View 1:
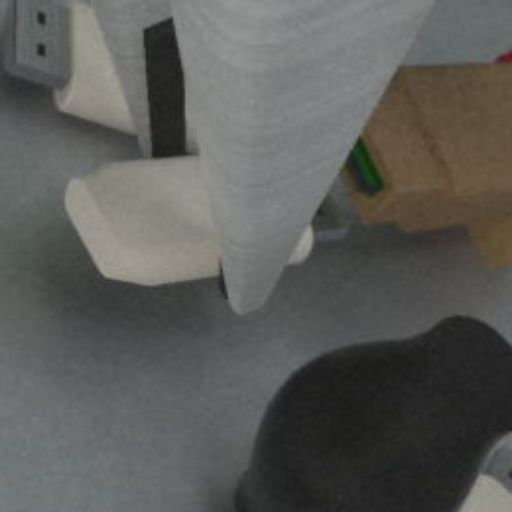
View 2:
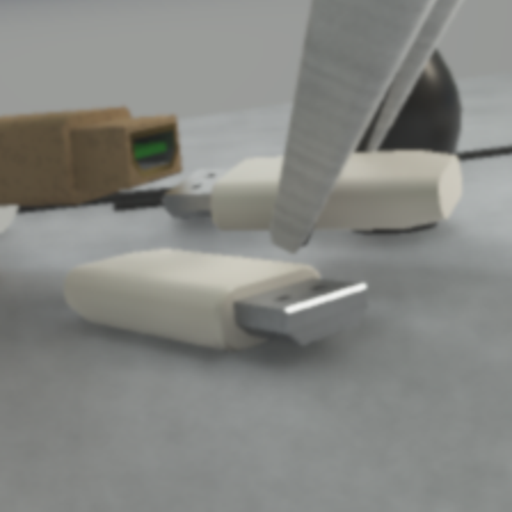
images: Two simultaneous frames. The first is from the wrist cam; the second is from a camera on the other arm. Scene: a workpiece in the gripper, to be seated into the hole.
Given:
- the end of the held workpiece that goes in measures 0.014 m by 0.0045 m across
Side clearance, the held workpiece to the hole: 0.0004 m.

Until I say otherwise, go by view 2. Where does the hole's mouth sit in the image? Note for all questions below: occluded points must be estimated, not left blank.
[155, 150]
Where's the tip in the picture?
[182, 195]
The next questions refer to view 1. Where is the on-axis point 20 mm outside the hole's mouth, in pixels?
[255, 163]
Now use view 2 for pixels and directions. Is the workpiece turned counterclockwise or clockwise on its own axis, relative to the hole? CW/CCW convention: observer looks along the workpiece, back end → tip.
Counterclockwise
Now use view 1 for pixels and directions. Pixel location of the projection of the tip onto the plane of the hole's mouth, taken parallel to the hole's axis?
[333, 200]
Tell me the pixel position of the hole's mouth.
[354, 154]
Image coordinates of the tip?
[322, 201]
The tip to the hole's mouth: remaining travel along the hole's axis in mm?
3 mm
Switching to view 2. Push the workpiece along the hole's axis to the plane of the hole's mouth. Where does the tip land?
[168, 195]
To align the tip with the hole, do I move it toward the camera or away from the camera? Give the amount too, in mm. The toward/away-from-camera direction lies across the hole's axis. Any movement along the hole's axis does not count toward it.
Toward, 4 mm
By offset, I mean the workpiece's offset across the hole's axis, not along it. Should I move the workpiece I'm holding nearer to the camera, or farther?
I should move it nearer.
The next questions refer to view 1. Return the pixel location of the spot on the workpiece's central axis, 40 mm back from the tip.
[112, 225]
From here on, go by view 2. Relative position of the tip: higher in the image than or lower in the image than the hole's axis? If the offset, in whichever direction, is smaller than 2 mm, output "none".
Lower
